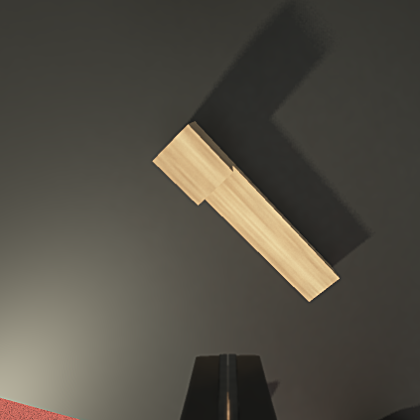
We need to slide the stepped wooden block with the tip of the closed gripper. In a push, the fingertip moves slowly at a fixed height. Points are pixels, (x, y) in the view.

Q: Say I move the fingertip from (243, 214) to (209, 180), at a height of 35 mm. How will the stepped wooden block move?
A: It slides along with almost no turn.
